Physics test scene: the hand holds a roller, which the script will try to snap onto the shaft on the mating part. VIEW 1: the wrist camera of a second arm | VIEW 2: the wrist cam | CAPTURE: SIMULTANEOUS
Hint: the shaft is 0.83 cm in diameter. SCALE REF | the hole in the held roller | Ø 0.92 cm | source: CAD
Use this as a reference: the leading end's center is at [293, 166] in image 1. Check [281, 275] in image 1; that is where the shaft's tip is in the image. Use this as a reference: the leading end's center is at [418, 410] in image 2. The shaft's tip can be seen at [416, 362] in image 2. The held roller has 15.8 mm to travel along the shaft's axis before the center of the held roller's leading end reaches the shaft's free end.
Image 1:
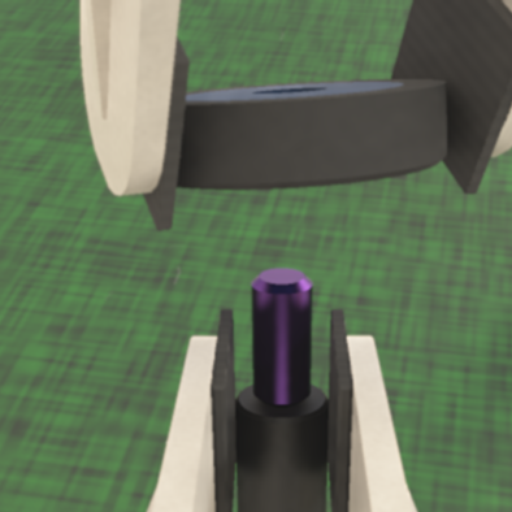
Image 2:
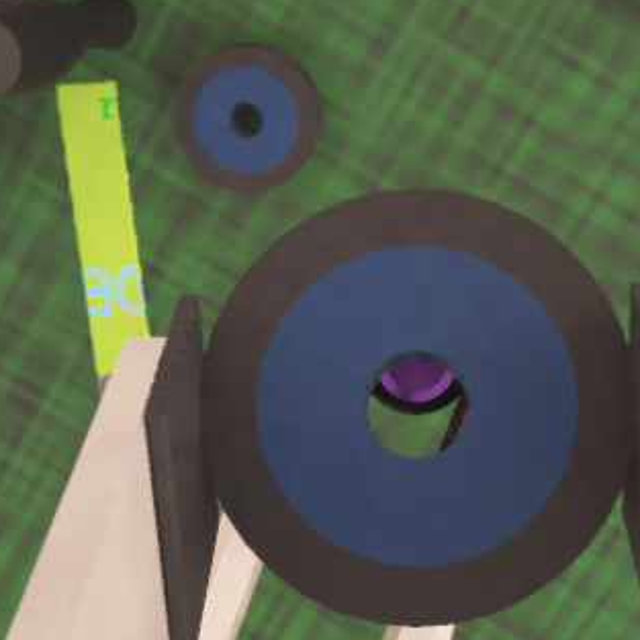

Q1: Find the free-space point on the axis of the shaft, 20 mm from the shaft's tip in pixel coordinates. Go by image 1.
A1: [281, 127]
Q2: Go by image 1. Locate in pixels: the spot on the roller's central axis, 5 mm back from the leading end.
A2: [291, 126]
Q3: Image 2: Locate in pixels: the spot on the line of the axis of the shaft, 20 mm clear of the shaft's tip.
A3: [416, 369]
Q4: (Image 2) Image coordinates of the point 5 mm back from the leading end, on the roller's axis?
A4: [417, 407]
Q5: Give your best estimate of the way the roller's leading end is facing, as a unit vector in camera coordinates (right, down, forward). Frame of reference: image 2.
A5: [0.04, 0.13, 0.99]
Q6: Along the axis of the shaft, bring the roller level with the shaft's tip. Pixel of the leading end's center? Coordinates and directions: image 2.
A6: [417, 400]
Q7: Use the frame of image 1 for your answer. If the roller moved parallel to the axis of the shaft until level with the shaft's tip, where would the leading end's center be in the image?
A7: [293, 285]
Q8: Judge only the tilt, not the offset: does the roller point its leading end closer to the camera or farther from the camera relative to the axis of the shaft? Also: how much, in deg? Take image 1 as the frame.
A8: closer, 6.7°
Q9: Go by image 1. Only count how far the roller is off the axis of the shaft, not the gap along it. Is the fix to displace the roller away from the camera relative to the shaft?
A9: Yes
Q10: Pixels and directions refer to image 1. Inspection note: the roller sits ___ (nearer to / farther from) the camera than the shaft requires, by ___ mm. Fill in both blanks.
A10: Nearer to, 3.6 mm
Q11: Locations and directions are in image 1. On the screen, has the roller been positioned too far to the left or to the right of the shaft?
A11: It has been positioned too far to the right.
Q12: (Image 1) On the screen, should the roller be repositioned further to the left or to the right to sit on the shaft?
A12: It should be repositioned further to the left.
